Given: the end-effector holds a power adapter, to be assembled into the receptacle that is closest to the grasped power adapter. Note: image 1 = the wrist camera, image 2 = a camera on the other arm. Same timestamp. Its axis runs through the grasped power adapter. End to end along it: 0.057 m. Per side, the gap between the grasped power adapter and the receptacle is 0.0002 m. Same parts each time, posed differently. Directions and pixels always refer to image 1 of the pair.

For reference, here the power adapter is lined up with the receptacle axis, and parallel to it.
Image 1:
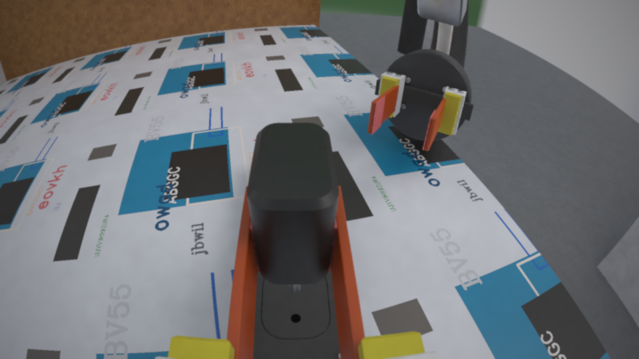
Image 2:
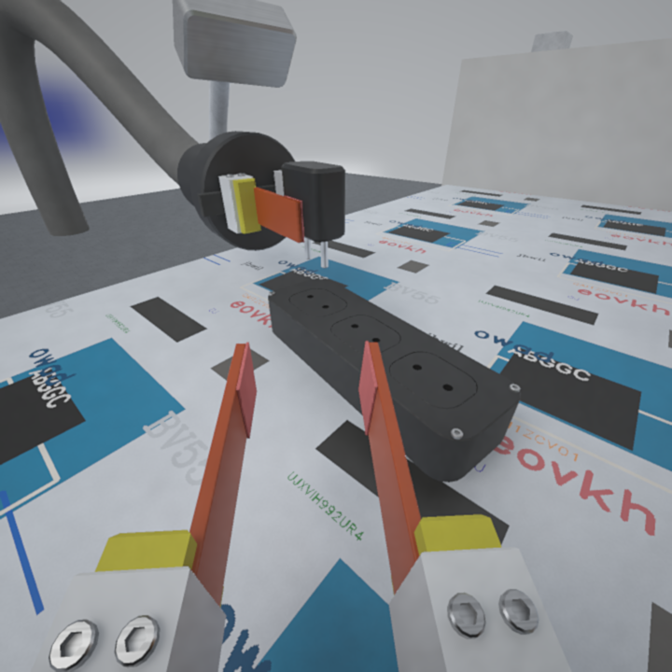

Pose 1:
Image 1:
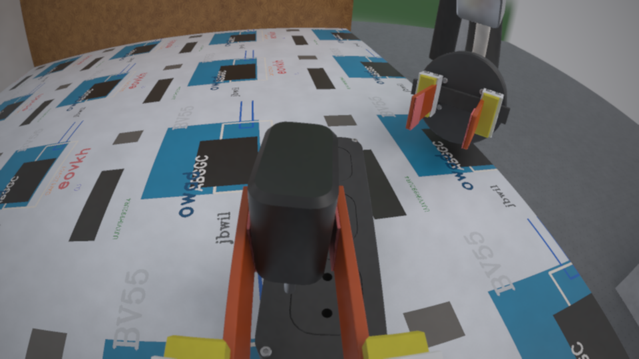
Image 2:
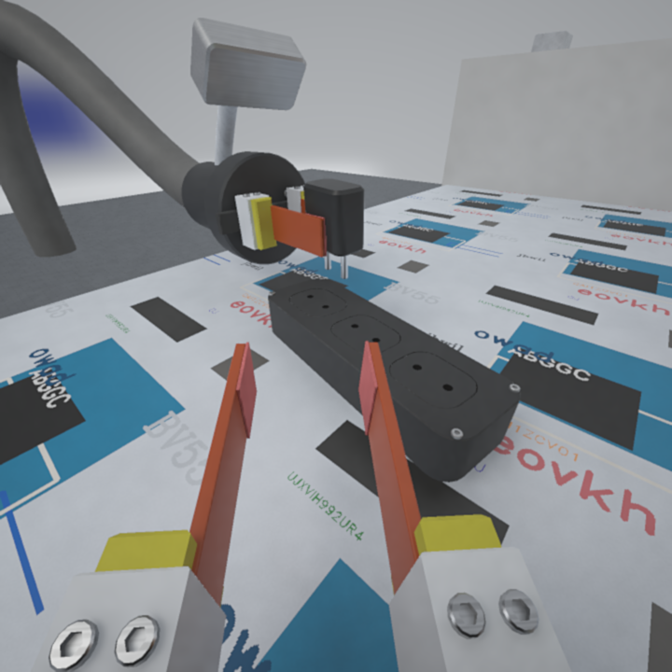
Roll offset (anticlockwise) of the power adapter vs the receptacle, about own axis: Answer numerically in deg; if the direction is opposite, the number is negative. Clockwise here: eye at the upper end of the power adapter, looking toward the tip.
-1

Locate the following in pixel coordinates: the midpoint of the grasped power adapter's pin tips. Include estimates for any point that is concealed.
[291, 269]

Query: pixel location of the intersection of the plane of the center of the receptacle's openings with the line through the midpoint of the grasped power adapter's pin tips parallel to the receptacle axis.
[292, 291]

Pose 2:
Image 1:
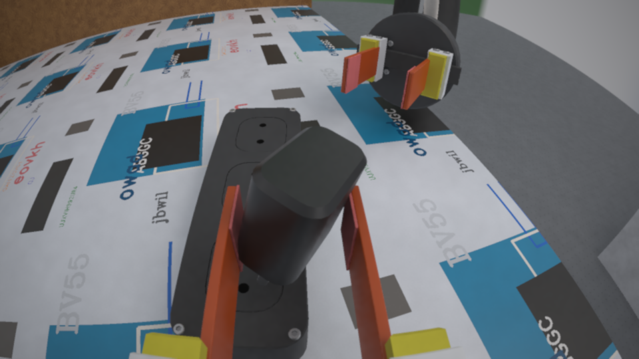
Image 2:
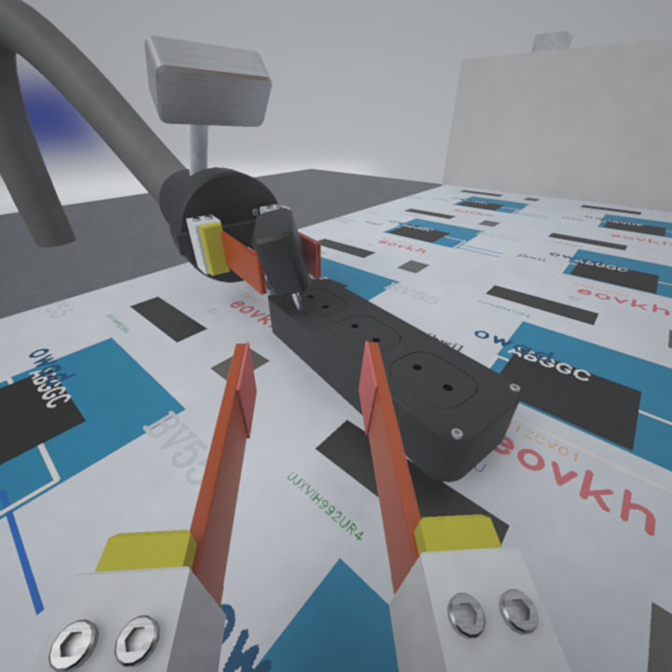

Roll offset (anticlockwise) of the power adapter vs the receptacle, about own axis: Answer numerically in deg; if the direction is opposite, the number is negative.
-31

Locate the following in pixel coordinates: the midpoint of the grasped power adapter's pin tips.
[275, 265]

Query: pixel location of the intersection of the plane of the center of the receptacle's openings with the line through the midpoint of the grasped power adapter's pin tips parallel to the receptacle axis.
[275, 270]

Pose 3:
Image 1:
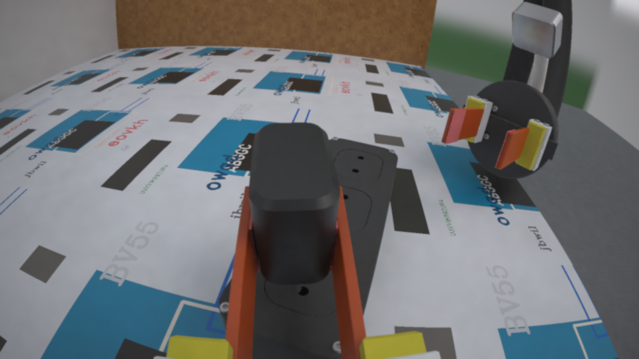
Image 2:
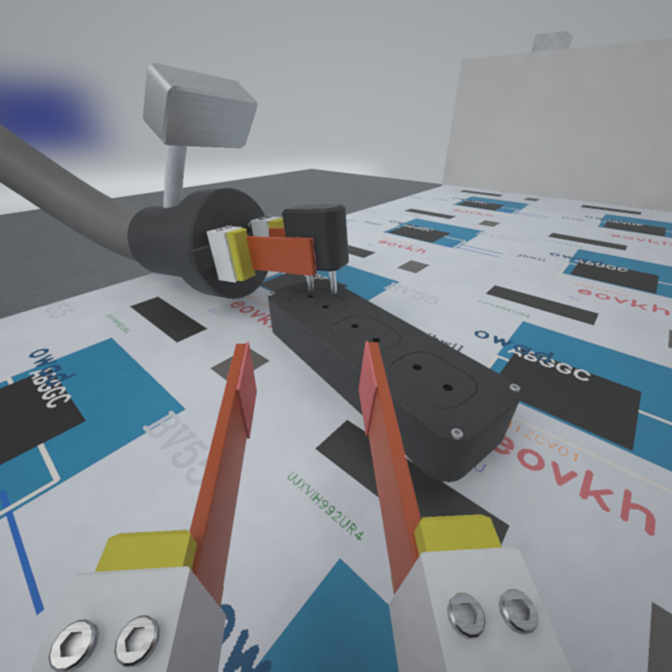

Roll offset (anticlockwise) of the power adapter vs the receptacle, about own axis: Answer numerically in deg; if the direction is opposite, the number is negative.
24

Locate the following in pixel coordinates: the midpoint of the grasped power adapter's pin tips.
[294, 268]

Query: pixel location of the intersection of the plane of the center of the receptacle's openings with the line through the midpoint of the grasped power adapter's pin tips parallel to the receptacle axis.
[293, 275]

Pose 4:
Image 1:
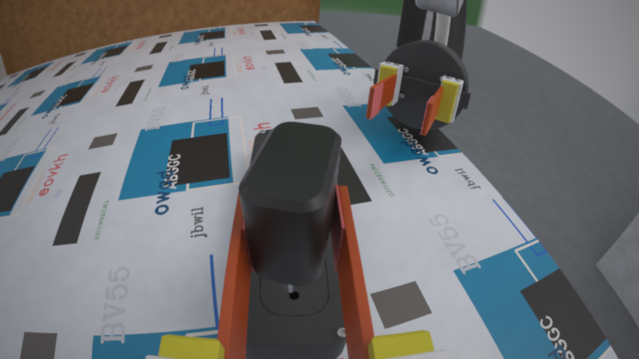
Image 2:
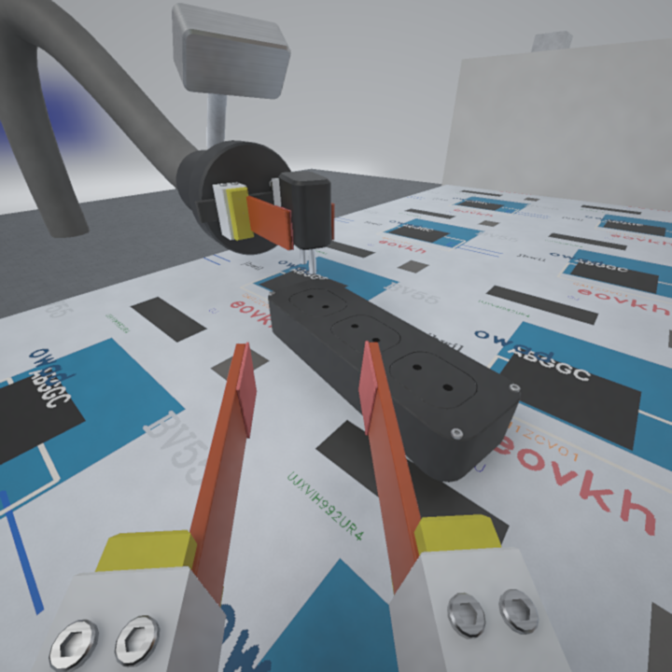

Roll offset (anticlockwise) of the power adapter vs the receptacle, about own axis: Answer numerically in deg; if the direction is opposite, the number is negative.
-14

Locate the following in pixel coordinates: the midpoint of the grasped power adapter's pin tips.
[295, 268]

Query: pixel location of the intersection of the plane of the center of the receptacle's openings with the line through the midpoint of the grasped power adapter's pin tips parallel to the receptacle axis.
[296, 294]

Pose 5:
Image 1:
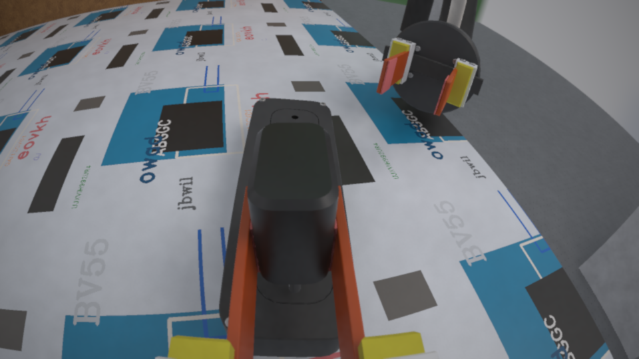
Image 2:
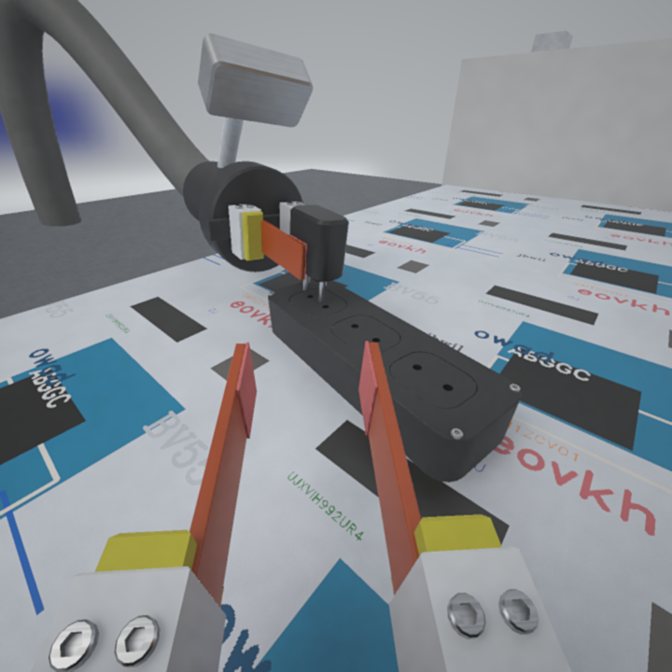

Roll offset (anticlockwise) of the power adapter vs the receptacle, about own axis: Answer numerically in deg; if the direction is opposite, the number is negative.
0

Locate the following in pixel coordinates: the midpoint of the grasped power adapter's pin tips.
[294, 268]

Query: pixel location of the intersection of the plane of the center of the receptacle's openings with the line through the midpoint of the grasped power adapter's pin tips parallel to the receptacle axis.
[294, 271]
